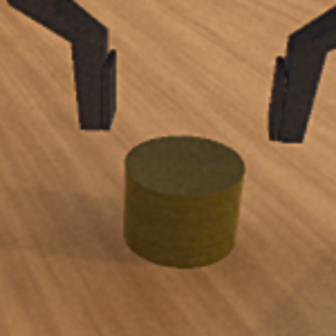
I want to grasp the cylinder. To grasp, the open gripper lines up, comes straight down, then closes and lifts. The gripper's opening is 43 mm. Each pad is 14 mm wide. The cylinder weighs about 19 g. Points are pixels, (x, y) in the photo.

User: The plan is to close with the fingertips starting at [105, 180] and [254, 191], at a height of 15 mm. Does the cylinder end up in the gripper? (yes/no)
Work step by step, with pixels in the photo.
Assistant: Way in: clear.
The fingers overlap it by 9 mm from their tips.
Width at the pads: 32 mm
Once gripped, the pads press on it head-on.
Weight: about 19 g
Center of mass: [181, 199], 3 mm horizontally from the middle of where it's gripped
The pads can hold that.
Answer: yes
